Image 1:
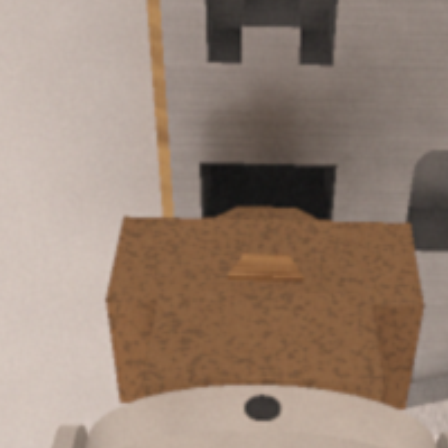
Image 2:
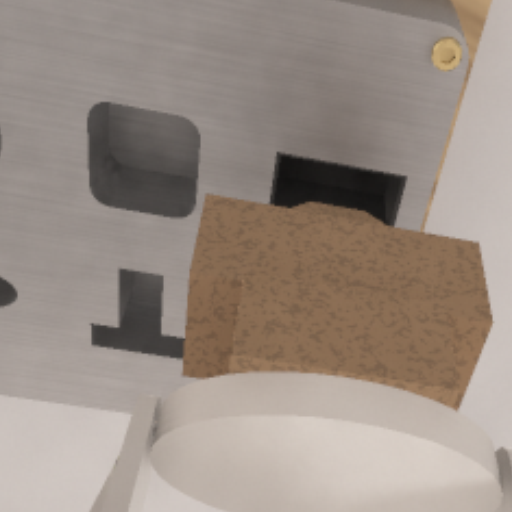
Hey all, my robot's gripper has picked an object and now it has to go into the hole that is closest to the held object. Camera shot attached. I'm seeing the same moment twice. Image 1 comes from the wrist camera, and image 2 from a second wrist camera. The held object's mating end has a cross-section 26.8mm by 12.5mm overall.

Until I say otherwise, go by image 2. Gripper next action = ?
It's lined up and straight, so push it straight in.

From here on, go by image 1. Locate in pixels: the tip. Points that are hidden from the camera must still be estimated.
(266, 220)

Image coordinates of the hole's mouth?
(267, 199)

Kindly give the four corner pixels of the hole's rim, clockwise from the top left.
(203, 166), (332, 169), (327, 230), (205, 228)

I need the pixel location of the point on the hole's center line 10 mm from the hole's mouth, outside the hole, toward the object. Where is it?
(266, 219)

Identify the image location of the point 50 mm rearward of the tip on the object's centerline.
(264, 349)

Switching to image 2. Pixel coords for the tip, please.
(335, 218)

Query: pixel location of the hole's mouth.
(335, 198)

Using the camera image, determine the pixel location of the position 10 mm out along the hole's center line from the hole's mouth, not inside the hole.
(335, 217)

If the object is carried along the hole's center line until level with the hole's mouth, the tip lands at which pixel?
(335, 198)

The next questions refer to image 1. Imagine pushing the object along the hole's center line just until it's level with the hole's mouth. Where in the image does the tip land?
(267, 199)

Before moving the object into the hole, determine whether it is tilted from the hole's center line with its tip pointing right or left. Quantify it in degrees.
0 degrees
